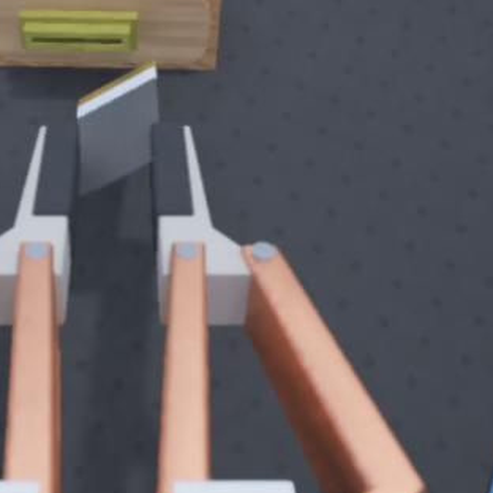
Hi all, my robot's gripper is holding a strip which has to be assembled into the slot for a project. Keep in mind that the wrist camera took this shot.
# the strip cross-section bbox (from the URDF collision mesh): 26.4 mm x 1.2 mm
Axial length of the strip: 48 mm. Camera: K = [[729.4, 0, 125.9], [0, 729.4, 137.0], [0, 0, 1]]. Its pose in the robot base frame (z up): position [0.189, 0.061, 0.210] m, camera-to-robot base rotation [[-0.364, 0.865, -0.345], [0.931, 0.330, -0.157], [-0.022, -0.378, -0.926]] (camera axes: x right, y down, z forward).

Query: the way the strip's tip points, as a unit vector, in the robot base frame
[-0.78, -0.32, -0.55]
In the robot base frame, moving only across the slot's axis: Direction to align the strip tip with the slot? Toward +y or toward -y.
-y
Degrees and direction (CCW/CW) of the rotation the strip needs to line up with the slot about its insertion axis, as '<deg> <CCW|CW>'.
32 CW
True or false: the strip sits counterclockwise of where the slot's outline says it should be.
True.
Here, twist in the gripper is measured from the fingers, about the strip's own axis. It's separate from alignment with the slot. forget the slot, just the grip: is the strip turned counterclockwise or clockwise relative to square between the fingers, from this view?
counterclockwise
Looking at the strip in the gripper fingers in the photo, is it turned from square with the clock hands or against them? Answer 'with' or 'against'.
against
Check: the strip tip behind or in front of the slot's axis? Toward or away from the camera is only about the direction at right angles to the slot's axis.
behind
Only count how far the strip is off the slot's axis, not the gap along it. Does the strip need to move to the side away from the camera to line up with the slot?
No
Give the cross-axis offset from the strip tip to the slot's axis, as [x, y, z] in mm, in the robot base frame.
[-1.4, -13.2, 9.0]
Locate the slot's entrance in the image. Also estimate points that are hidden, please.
(76, 41)
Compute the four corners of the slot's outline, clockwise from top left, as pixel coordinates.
(31, 38), (121, 39), (121, 44), (32, 43)
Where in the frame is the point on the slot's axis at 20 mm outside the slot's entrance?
(69, 75)
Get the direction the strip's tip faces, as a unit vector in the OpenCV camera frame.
[0.00, -0.57, 0.82]
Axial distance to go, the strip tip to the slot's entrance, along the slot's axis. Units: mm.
5.1 mm
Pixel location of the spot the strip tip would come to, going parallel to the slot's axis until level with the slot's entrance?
(117, 73)
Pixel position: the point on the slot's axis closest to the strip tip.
(75, 49)
